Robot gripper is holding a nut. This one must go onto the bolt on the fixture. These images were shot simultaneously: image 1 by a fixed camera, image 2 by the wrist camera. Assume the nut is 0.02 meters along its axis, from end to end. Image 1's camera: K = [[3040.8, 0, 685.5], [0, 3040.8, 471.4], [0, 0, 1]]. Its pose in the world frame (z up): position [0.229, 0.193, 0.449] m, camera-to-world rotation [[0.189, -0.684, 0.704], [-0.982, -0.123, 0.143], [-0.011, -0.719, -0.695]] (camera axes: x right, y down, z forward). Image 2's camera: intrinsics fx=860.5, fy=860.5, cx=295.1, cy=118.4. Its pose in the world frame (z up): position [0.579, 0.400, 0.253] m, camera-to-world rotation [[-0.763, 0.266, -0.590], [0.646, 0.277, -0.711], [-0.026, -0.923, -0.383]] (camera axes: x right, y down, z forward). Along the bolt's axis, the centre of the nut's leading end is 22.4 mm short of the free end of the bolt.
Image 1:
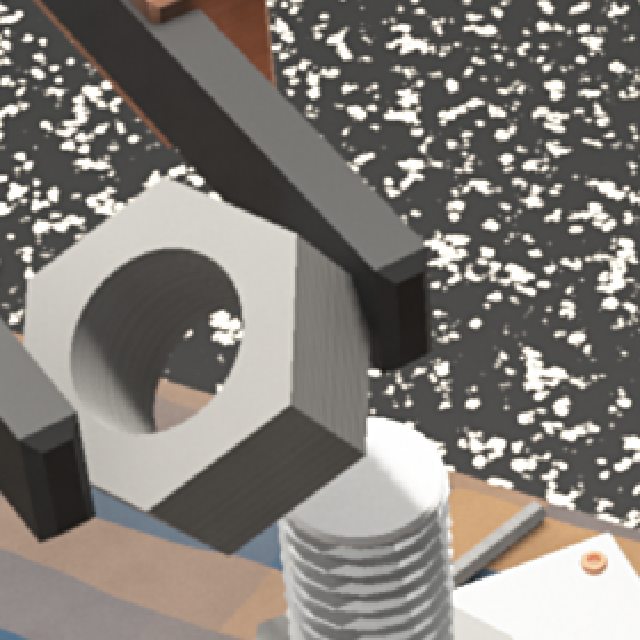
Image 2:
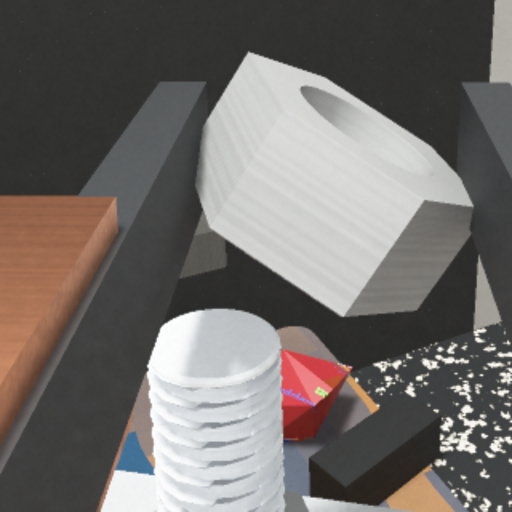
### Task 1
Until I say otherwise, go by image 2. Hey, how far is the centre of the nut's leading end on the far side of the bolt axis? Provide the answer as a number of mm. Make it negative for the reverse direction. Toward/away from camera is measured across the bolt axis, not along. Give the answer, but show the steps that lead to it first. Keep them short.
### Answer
Image 2: leading end at [298, 234], bolt at [214, 341]
Image 1: leading end at [237, 393], bolt at [360, 476]
Let g be the gap along the axis, d the offset away from image 2's camera, and s the offset to the right in image 2
s ≈ 14.5 mm
In image 2 it looks 15.7 mm out along the axis: 0.85 g + 0.53 d - 0.03 s = 15.7
In image 1 it looks 12.0 mm out along the axis: 0.67 g - 0.61 d - 0.42 s = 12.0
Solving: g = 22.2 mm, d = -5.2 mm
Answer: -5.2

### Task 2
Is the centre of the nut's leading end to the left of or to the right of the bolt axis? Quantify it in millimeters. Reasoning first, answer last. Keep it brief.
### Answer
Leading end at [298, 234], bolt at [214, 341]
Gap along the axis ≈ 22.4 mm
Pushed straight on, it lands at [299, 355]
Its miss has a component of 85.3 px right
Scale that way ≈ 5.87 px/mm
Offset = 85.3 / 5.87 = 14.5 mm
Answer: right, 14.5 mm

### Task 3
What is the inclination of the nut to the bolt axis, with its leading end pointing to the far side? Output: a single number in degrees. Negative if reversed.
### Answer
-1
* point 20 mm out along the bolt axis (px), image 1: [352, 375]
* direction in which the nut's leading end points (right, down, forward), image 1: [0.36, 0.30, 0.88]
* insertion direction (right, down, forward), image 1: [-0.03, 0.67, 0.74]
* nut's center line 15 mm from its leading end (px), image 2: [348, 158]
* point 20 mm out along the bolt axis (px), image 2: [209, 236]
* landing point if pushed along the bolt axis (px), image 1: [251, 507]
